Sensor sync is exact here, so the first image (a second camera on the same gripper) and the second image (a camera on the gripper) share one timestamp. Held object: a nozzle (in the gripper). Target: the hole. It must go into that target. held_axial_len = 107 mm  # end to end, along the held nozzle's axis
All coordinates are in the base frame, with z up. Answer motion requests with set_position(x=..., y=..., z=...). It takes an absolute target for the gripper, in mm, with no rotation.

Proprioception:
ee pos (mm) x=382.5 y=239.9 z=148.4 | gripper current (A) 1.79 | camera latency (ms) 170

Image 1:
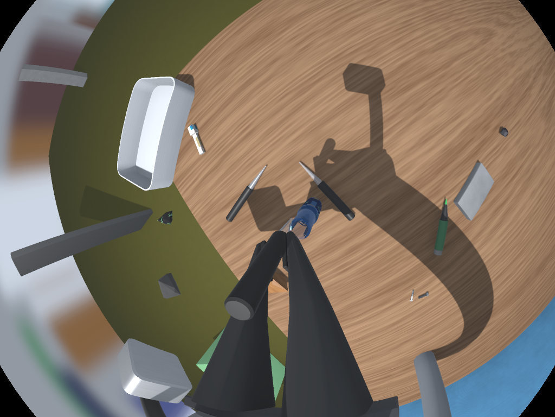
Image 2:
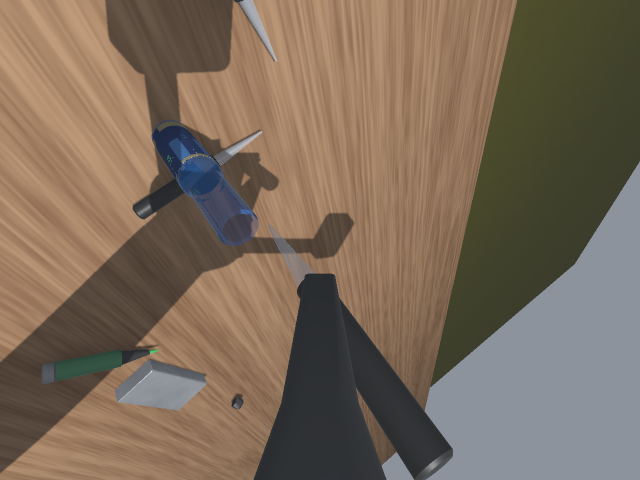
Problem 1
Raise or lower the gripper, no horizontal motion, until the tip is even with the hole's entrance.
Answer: set_position(x=382.5, y=239.9, z=142.0)
